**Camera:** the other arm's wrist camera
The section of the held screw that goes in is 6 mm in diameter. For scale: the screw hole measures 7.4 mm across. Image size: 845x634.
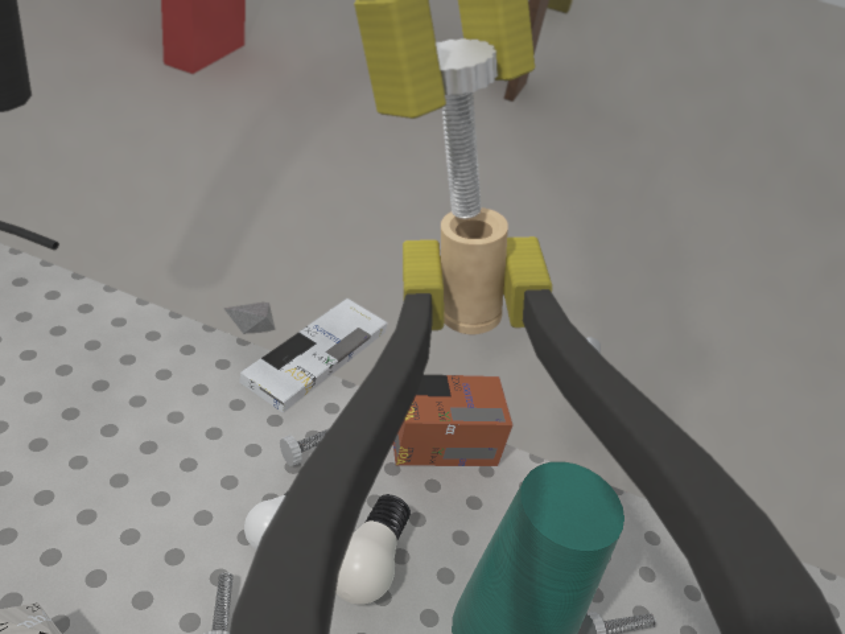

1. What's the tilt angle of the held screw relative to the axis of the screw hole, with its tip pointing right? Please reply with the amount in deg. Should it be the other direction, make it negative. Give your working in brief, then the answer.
Tip at (466, 211)
30 mm back along its center line: (454, 62)
If it were straight, that would be at (470, 63)
The difference has a component of 15.6 px left
At about 5.8 px/mm, that's 15.6 / 5.8 = 2.7 mm
Its tail end leans asin(2.7 / 30) = 5° that way, so its tip points right
Answer: 5
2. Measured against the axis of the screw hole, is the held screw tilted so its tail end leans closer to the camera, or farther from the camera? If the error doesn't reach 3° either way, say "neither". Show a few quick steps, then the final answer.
If it were straight, the held screw would be seen about 57° from end-on
It's seen about 59° from end-on
Its tail end leans 59 - 57 = 2° farther from the camera, so its tip points closer to the camera
Answer: neither
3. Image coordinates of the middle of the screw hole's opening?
(474, 225)
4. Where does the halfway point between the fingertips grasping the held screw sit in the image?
(458, 91)
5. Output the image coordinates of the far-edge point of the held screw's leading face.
(466, 203)
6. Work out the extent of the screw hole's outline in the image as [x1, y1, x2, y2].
[455, 214, 493, 235]
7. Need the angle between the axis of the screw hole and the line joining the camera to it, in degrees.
56
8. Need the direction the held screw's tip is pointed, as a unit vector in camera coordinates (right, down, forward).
[0.10, 0.78, 0.61]
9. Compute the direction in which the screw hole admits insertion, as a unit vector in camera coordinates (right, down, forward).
[0.01, 0.77, 0.64]
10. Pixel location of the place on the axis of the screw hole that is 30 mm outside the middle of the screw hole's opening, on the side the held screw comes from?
(479, 79)
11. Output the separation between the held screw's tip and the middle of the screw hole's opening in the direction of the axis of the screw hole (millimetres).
2.1
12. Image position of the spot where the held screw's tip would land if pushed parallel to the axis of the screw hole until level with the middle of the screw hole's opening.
(466, 220)
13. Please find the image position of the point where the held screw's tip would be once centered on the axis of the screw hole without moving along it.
(474, 216)
